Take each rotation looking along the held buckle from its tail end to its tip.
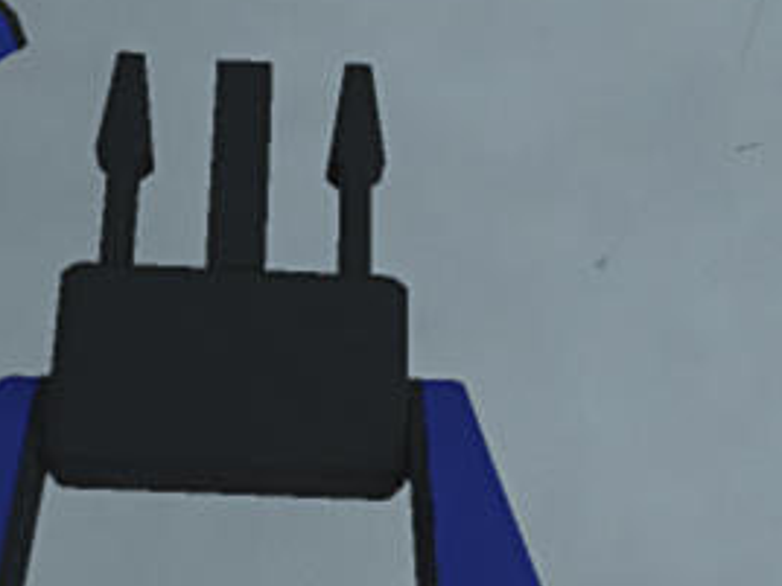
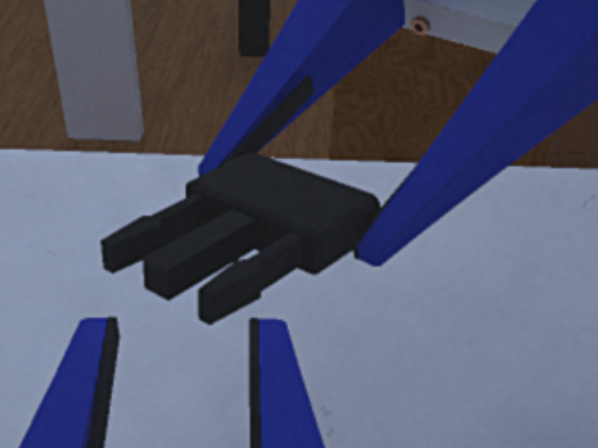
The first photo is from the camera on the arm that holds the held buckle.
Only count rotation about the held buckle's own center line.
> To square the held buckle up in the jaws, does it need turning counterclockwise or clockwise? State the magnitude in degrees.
4° counterclockwise
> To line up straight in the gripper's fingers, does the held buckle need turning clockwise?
no
